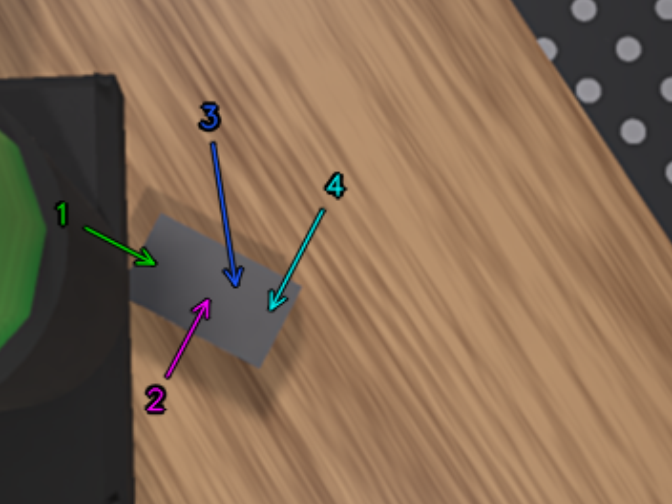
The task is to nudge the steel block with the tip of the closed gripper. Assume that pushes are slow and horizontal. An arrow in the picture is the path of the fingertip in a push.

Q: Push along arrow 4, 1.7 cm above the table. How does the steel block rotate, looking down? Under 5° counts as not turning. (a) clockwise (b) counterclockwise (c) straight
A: a
